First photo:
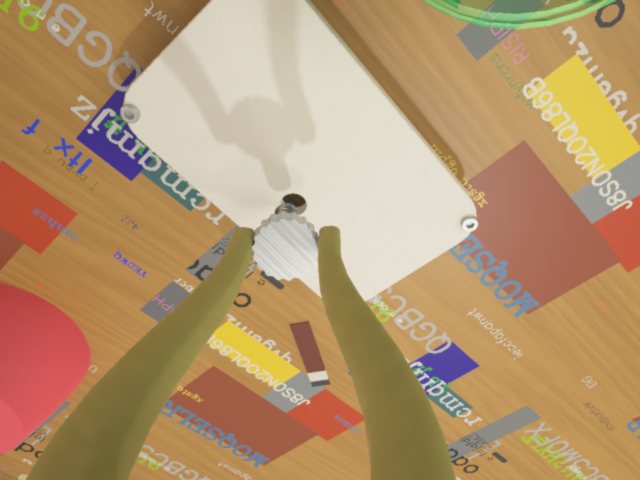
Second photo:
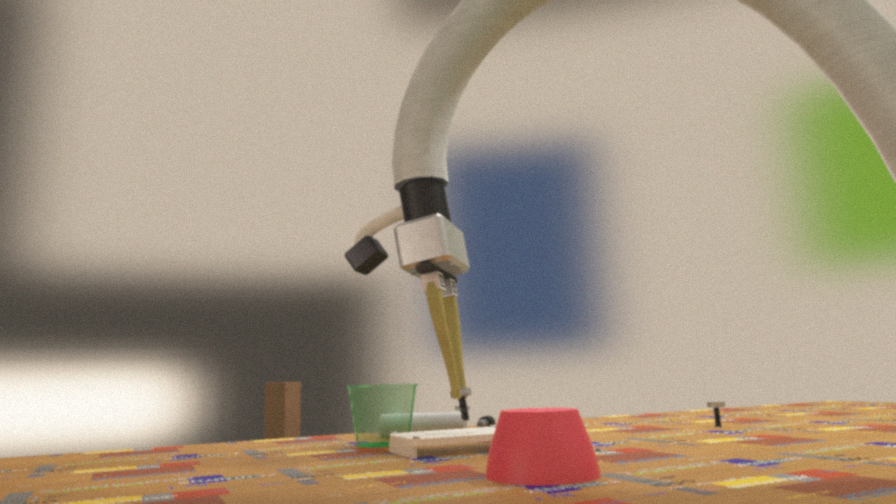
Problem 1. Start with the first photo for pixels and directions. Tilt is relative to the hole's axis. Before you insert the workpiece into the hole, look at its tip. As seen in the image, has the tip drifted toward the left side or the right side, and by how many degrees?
The left side, 3 degrees
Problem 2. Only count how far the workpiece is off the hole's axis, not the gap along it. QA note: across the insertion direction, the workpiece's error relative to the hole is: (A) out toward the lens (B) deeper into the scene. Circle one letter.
A
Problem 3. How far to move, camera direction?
2 mm away from the camera.
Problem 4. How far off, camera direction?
2 mm too close to the camera.
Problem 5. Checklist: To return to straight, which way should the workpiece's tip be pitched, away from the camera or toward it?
The tip should be pitched 11° toward the camera.
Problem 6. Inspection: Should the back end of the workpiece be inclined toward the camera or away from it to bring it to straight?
The back end should be inclined 11° away from the camera.
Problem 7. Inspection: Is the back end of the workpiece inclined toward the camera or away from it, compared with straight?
The back end is inclined 11° toward the camera.
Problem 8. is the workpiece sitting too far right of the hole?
no
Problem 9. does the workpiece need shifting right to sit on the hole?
yes
